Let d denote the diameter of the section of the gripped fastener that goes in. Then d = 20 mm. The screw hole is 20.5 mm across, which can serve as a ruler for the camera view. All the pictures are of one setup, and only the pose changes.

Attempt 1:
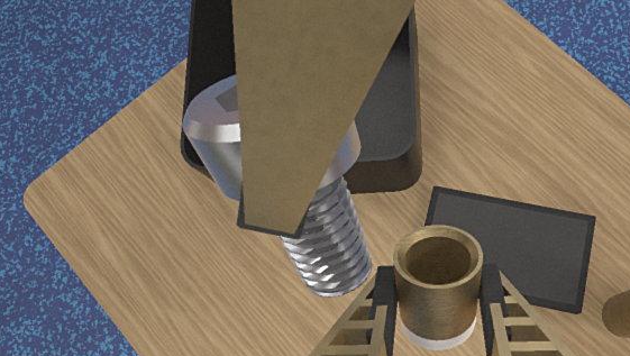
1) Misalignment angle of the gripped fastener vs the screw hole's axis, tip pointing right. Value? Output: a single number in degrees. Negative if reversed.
6
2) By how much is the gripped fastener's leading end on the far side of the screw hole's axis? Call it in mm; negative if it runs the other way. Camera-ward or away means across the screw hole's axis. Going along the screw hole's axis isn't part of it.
-4.5
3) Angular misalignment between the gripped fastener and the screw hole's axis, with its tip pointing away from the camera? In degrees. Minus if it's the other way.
-2

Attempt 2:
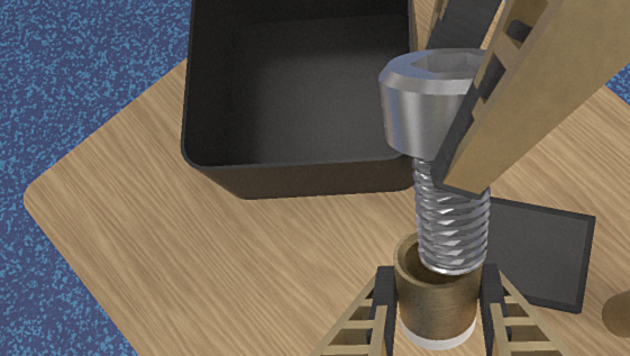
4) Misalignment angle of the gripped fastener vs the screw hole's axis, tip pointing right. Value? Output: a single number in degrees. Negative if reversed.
2
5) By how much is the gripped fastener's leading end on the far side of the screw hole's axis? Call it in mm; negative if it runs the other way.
-3.0
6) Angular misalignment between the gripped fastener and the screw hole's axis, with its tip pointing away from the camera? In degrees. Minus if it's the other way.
-7

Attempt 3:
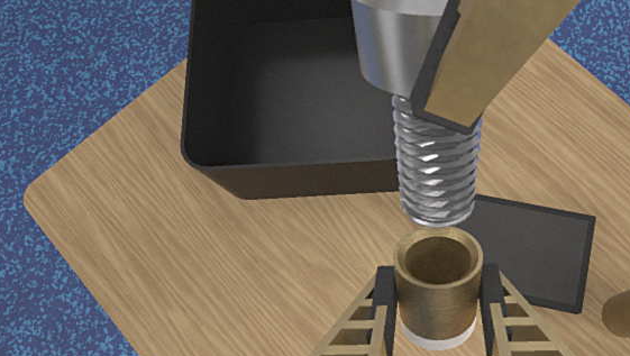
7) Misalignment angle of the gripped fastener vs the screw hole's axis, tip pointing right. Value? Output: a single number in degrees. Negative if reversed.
0
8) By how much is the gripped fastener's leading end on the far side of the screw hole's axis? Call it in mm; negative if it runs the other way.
0.0
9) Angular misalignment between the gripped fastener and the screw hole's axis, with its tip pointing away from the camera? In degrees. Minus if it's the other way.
1

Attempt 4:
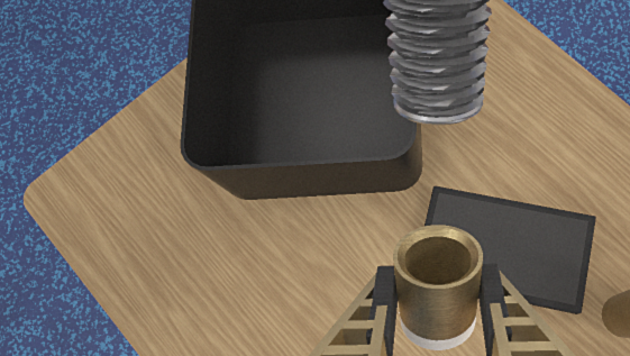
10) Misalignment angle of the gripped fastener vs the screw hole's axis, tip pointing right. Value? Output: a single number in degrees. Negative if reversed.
0
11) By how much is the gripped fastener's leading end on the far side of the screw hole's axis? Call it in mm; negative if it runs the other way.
0.0
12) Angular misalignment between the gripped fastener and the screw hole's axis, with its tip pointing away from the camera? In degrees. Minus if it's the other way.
0

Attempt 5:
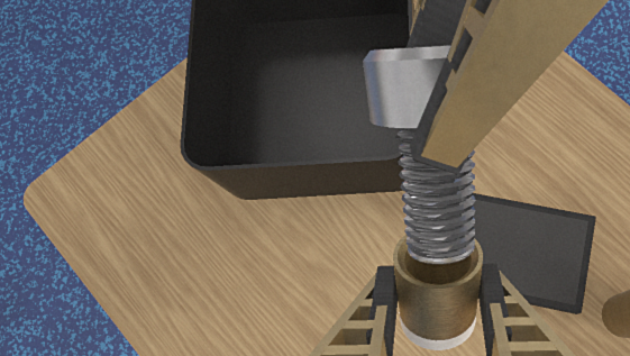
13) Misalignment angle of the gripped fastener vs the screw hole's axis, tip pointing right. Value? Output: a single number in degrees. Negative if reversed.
3
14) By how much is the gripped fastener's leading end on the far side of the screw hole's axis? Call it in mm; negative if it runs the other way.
-2.7
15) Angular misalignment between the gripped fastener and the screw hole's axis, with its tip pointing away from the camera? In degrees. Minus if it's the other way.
-18

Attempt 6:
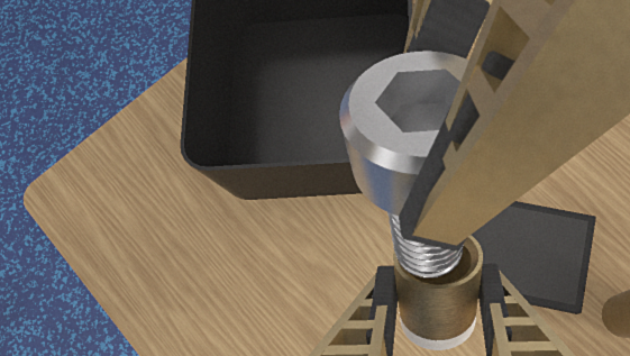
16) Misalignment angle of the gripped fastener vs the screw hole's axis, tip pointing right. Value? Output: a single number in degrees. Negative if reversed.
0
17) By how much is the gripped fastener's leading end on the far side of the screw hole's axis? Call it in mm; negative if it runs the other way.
-2.5
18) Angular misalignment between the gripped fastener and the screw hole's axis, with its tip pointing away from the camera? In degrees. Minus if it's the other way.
15

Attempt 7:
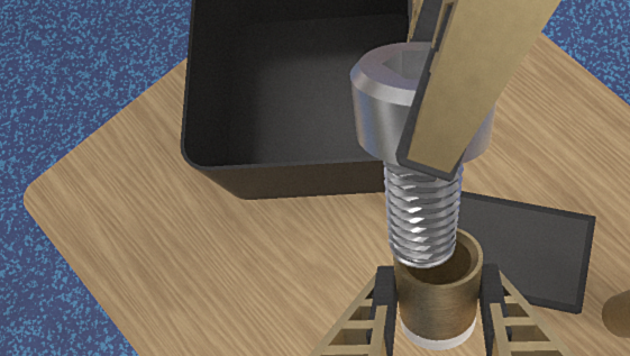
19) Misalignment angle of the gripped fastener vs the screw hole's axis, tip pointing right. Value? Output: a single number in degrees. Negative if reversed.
-3
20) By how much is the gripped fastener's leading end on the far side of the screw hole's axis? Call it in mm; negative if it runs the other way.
0.6
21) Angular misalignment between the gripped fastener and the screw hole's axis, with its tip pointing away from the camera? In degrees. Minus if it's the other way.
-1

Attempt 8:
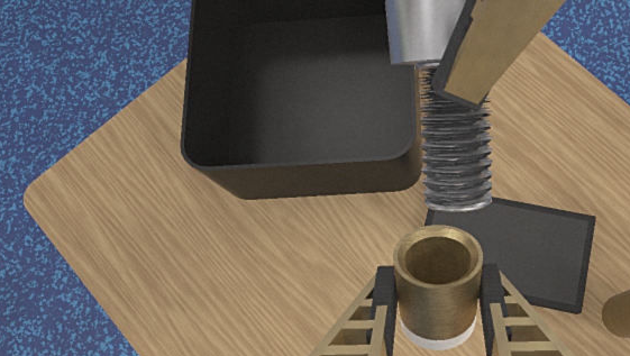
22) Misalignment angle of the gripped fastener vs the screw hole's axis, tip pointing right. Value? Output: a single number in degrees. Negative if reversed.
4
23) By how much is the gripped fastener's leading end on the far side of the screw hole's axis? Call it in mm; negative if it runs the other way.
6.9
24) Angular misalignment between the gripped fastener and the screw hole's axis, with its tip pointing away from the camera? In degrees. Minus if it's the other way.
-21
